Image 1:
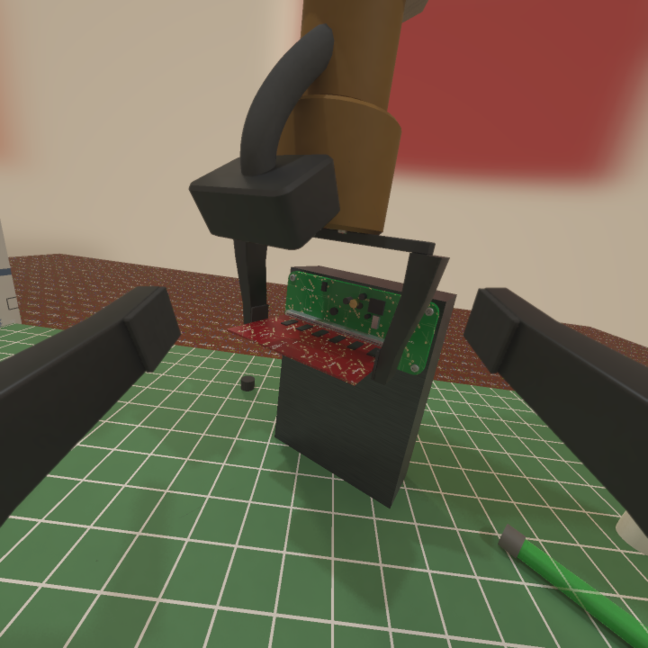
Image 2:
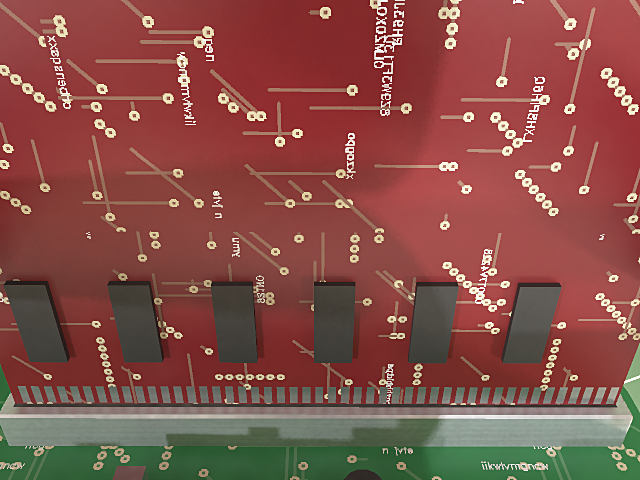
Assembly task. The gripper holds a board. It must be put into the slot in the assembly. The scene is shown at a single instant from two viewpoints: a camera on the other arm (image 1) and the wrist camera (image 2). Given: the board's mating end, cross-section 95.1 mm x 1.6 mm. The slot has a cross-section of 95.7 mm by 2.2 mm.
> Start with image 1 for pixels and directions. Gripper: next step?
It's lined up and straight, so push it straight in.
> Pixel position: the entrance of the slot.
(335, 330)
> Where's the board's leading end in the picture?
(335, 330)
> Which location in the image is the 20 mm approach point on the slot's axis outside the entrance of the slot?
(321, 336)
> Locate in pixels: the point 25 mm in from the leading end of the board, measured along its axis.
(316, 338)
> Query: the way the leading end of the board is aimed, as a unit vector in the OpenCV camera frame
[0.54, -0.19, 0.82]
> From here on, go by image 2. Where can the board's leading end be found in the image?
(316, 400)
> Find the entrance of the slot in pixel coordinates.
(316, 401)
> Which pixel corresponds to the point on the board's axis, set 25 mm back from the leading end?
(316, 273)
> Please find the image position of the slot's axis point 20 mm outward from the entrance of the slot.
(316, 303)
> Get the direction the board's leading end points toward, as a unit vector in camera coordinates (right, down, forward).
[-0.01, 0.84, 0.54]
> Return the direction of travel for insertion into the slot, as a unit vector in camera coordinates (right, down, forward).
[0.00, 0.84, 0.54]
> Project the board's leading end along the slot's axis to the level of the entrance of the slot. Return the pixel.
(316, 401)
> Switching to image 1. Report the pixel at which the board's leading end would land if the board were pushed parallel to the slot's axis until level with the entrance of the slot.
(335, 330)
